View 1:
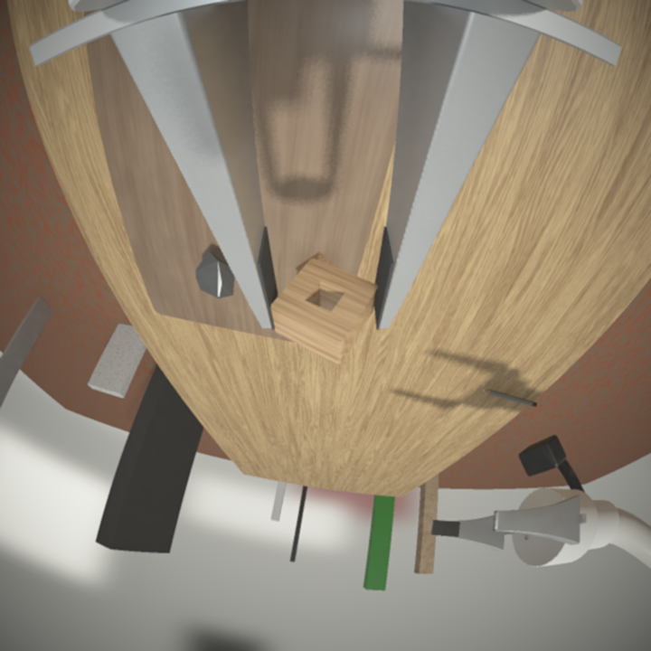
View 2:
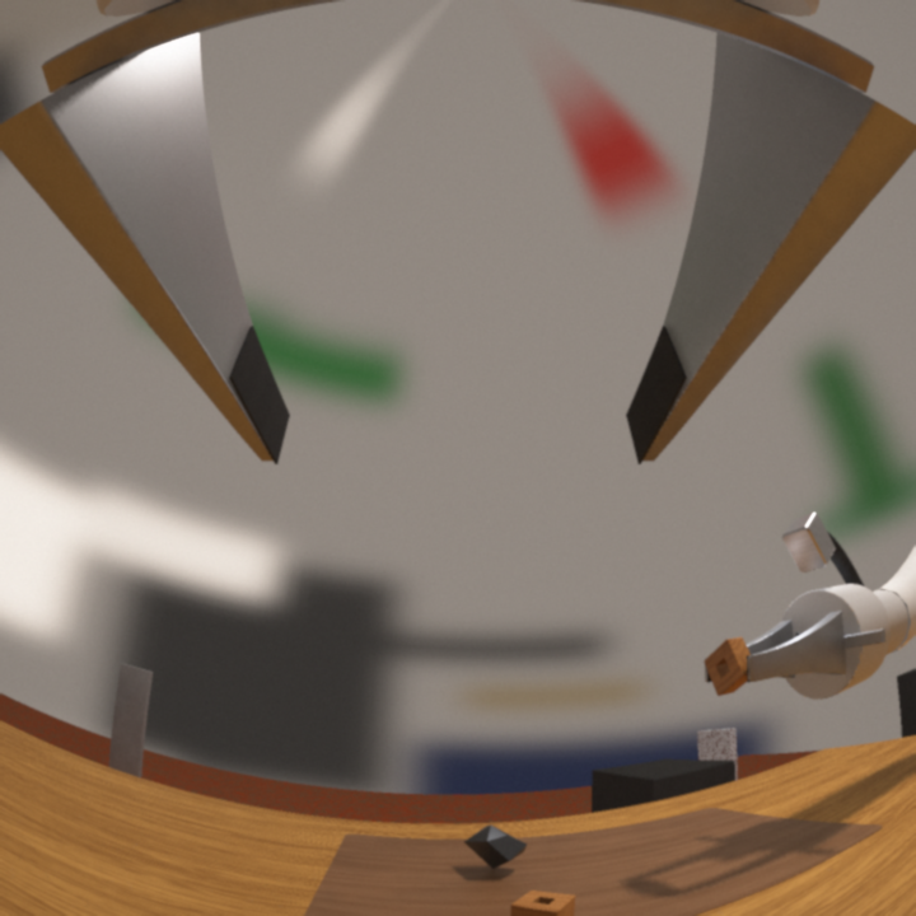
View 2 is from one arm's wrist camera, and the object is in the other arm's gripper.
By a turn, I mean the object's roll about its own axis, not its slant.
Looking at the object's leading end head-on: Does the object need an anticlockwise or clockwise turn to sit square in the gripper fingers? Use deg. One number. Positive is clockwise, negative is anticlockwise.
30

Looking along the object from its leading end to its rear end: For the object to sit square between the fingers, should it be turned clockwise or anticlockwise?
clockwise
